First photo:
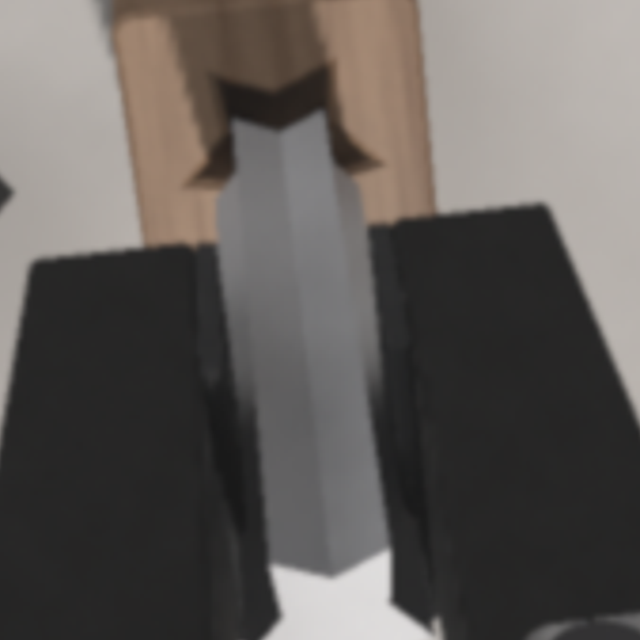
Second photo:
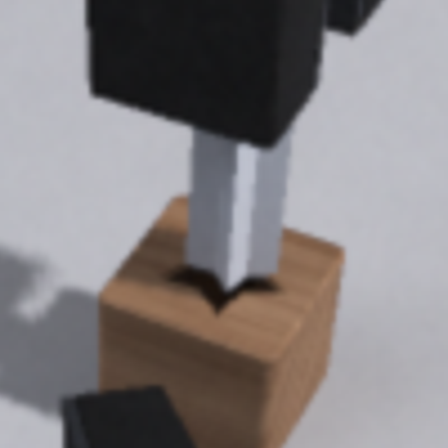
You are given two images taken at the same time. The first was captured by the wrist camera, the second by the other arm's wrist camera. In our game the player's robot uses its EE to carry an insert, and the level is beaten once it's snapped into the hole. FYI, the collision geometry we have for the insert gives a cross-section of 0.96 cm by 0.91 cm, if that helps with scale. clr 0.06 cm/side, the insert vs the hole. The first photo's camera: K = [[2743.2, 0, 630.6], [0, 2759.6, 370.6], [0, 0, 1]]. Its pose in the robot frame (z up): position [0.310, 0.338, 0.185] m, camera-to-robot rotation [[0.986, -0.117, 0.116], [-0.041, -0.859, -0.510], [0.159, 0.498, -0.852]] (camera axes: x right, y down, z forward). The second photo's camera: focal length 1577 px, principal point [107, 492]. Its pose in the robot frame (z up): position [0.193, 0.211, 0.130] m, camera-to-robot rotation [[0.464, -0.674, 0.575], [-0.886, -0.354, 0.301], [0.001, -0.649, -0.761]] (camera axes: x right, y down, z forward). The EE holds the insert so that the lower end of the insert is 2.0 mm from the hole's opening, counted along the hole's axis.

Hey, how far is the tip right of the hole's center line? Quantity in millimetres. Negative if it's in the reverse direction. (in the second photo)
1
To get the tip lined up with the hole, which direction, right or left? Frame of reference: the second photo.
left
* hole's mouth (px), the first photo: [281, 145]
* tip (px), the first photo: [284, 170]
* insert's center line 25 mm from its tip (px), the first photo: [306, 359]
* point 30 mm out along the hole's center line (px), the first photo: [307, 371]
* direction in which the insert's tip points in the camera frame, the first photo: [-0.16, -0.50, 0.85]
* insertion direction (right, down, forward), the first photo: [-0.16, -0.50, 0.85]
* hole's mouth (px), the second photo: [223, 270]
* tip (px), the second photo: [233, 259]
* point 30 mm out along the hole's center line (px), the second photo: [242, 22]
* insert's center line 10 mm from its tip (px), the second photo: [239, 182]
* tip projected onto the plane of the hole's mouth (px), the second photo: [231, 273]
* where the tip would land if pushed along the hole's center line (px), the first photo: [283, 157]
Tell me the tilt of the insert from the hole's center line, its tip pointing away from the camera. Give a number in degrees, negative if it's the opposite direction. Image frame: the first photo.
0
